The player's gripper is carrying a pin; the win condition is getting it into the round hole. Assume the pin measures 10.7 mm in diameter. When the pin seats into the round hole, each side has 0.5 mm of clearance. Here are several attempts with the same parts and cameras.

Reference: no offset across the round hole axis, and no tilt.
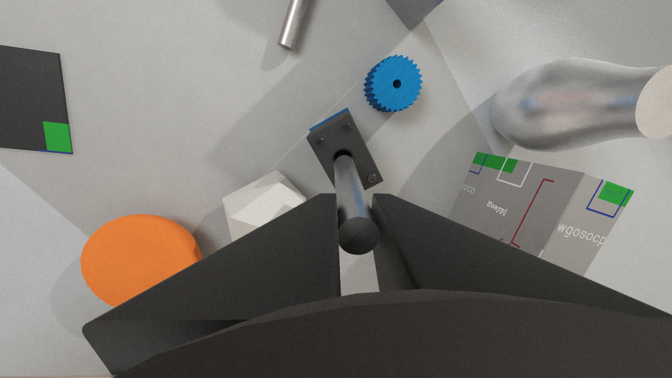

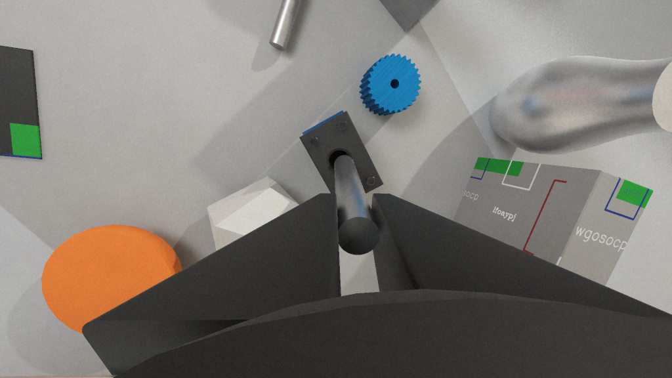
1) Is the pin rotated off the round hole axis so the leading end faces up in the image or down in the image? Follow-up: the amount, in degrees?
up, 4.0 degrees

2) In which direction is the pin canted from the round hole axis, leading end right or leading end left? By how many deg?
right, 1.4 degrees

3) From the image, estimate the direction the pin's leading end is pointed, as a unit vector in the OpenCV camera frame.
[-0.01, -0.32, 0.95]
